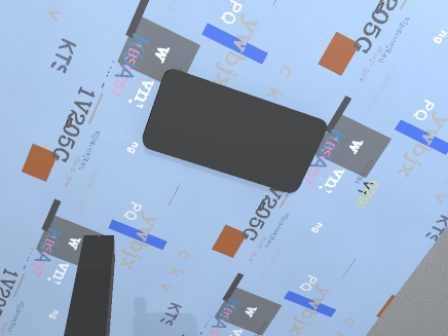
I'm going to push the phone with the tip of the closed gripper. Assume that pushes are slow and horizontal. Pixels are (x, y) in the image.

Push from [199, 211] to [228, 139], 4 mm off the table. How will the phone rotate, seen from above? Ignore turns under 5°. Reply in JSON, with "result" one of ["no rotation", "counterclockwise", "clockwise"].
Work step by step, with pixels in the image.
In the image, it goes mostly up.
The center of mass is at [233, 133].
The push's line passes through the center of mass.
Pushing up, through the center of mass, slides it with almost no turn.
Answer: {"result": "no rotation"}
